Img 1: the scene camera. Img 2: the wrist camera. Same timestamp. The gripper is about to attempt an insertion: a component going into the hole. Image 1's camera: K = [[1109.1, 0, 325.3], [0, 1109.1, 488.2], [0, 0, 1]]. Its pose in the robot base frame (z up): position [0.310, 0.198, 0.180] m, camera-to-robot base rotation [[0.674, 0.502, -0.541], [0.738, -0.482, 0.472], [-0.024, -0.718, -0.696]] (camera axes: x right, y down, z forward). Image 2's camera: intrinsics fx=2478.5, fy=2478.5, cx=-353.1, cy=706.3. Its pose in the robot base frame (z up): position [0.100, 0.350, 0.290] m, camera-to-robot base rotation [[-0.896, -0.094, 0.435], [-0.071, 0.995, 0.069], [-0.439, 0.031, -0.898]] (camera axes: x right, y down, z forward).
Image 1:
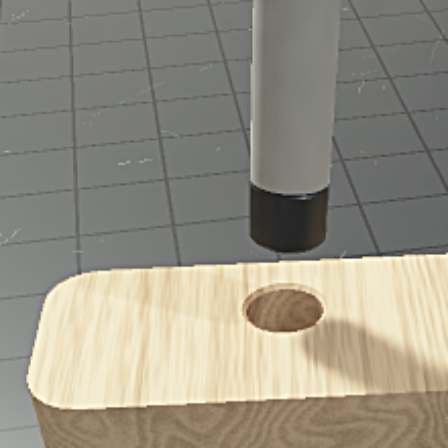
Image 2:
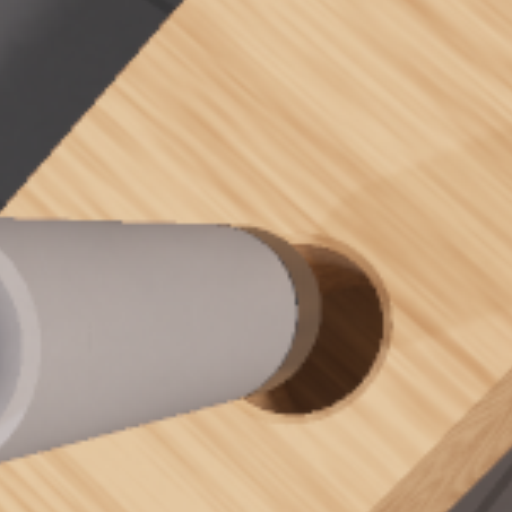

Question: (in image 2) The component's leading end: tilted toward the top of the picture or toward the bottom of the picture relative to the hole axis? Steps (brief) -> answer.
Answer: Leading end at (235, 312)
50 mm back along its center line: (94, 328)
If it were straight, that would be at (84, 237)
The difference has a component of 91.0 px toward the bottom of the picture
At about 13.42 px/mm, that's 91.0 / 13.42 = 6.8 mm
Its rear end leans asin(6.8 / 50) = 8° that way, so its leading end points toward the top of the picture
Answer: up
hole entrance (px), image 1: (284, 307)
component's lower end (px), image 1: (287, 238)
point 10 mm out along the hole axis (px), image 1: (282, 267)
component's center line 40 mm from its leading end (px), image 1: (295, 37)
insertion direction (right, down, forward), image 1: [0.02, 0.72, 0.70]
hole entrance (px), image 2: (294, 328)
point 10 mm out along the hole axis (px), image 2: (272, 317)
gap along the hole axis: 17.7 mm
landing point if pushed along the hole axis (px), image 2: (276, 332)
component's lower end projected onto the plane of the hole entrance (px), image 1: (291, 309)
